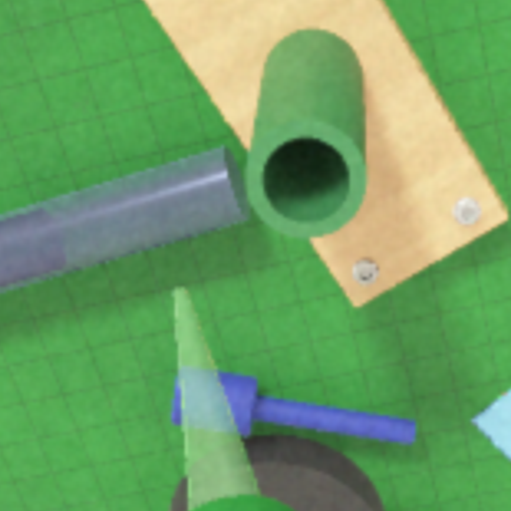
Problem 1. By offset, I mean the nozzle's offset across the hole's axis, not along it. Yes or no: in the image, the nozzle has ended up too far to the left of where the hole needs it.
Yes
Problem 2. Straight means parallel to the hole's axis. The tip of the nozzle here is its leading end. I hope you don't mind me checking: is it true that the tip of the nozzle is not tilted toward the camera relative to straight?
No
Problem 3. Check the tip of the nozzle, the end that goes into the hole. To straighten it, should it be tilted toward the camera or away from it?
Away from it
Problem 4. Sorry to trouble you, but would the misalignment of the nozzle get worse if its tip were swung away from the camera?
No
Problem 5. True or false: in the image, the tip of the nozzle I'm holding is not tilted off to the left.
False
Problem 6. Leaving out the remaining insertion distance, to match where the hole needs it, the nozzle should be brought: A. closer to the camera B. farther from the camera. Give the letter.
A
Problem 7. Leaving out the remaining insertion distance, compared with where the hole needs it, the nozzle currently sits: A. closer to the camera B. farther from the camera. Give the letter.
B
